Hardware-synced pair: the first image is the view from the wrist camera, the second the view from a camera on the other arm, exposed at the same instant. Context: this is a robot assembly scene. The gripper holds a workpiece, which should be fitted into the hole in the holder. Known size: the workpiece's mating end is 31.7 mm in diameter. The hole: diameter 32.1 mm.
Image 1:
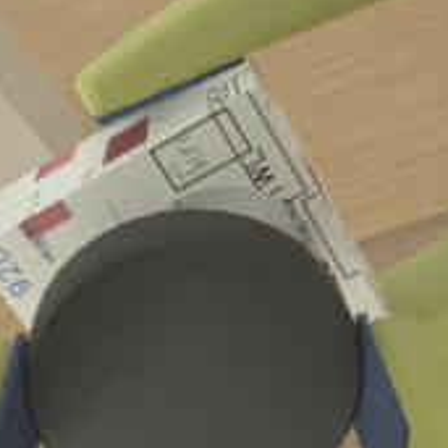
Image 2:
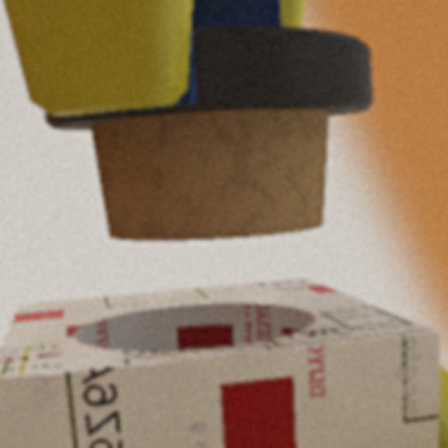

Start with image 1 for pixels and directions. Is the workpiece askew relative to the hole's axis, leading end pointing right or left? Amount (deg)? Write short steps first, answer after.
Leading end at [189, 304]
20 mm back along its center line: [193, 376]
If it were straight, that would be at [191, 378]
The difference has a component of 2.6 px right
At about 7.6 px/mm, that's 2.6 / 7.6 = 0.3 mm
Its tail end leans asin(0.3 / 20) = 1° that way, so its leading end points left
So: left, 1°

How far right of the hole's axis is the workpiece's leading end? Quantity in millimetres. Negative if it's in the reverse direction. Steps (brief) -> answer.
Leading end at [189, 304], hole at [227, 277]
Gap along the axis ≈ 12.0 mm
Pushed straight in, it lands at [188, 268]
Its miss has a component of 37.8 px left
Scale that way ≈ 6.12 px/mm
Offset = 37.8 / 6.12 = 6.2 mm
So: -6.2

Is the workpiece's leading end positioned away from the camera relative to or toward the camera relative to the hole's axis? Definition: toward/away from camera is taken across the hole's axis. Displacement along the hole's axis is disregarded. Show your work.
Image 1: leading end at [189, 304], hole at [227, 277]
Image 2: leading end at [216, 228], hole at [194, 324]
Let g be the gap along the axis, d the offset away from image 1's camera, and s the offset to the right in image 1
s ≈ -6.2 mm
In image 1 it looks 3.5 mm out along the axis: 0.46 g + 0.88 d + 0.04 s = 3.5
In image 2 it looks 12.8 mm out along the axis: 0.98 g + 0.06 d - 0.17 s = 12.8
Solving: g = 12.1 mm, d = -2.1 mm
So: toward
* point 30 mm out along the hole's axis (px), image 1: [237, 380]
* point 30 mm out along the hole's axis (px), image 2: [177, 96]
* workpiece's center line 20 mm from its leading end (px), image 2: [207, 83]
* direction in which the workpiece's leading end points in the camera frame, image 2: [0.06, 0.98, 0.21]
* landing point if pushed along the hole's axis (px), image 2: [221, 315]

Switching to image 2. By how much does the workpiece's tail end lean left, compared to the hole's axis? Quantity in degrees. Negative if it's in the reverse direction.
-1
